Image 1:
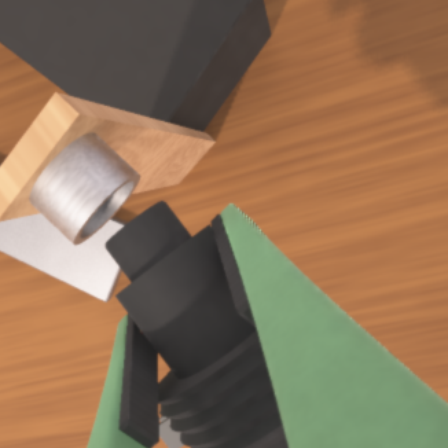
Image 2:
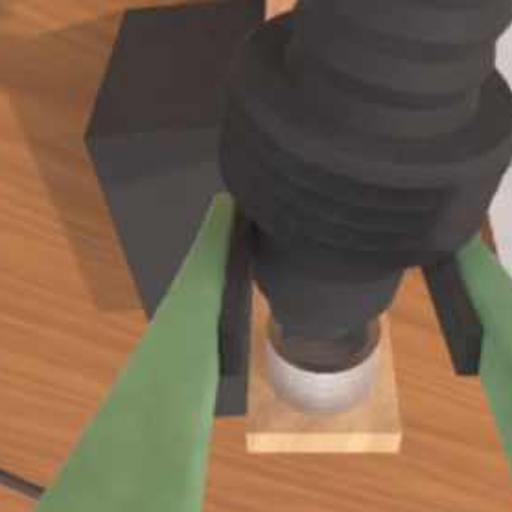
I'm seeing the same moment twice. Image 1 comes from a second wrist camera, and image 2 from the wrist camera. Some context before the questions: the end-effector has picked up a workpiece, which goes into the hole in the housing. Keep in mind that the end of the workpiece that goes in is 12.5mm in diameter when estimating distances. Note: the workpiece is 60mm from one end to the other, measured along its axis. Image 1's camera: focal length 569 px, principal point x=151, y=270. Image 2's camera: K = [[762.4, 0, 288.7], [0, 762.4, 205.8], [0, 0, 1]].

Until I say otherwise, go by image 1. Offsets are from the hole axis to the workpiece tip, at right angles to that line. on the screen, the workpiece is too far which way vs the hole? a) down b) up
b
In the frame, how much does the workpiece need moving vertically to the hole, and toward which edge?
1.5 mm, toward the bottom edge
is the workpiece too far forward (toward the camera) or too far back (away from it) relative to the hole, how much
too far forward, 0.7 mm
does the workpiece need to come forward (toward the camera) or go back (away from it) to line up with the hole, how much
back, 0.7 mm
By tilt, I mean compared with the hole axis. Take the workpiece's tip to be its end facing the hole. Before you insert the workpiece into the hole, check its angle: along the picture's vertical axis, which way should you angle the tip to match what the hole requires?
Down
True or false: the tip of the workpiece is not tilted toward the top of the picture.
False
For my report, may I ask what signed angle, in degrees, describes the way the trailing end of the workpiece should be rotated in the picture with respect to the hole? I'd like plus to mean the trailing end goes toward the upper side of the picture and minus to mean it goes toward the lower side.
+9°
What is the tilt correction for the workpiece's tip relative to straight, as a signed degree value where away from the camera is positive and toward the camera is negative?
+2°
